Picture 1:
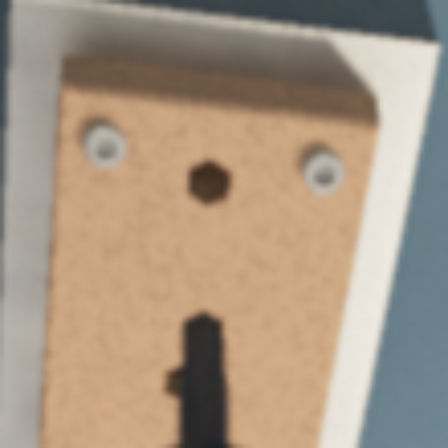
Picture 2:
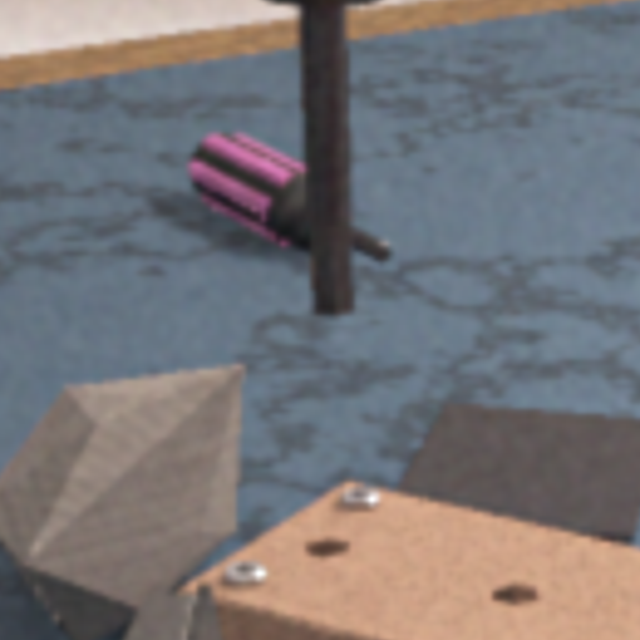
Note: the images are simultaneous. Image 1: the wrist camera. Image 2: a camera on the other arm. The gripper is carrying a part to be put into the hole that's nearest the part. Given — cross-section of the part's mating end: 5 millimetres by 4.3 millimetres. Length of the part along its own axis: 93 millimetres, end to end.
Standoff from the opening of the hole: 28.8 mm
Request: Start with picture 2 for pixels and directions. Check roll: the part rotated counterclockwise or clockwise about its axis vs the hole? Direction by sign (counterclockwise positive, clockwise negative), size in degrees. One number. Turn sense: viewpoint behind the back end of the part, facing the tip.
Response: +7
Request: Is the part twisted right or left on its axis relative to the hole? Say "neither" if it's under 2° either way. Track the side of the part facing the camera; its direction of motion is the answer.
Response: Right
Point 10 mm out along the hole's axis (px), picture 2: (322, 466)
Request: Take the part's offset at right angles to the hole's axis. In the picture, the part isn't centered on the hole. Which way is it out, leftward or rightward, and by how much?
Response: Rightward, 1.8 mm
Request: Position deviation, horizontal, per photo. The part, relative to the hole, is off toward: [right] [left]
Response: Right
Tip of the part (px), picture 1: (203, 331)
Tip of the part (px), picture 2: (332, 310)
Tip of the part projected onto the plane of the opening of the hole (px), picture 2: (341, 552)
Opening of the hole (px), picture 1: (208, 183)
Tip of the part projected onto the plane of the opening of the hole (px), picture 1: (202, 203)
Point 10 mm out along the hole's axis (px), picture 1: (208, 224)
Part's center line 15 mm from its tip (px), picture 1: (203, 409)
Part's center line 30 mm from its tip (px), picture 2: (322, 24)
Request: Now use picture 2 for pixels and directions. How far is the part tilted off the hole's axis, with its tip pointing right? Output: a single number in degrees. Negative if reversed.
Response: 0
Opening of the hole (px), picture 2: (325, 547)
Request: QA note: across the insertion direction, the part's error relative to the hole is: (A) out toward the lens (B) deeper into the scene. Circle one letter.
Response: A
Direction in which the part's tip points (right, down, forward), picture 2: [-0.03, 0.88, 0.48]
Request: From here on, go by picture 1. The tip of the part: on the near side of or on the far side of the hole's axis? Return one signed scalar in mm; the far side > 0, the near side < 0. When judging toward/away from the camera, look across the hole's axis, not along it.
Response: +2.3
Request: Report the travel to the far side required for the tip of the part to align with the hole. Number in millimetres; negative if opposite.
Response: -2.3
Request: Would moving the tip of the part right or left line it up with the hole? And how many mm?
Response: Right, 0.6 mm
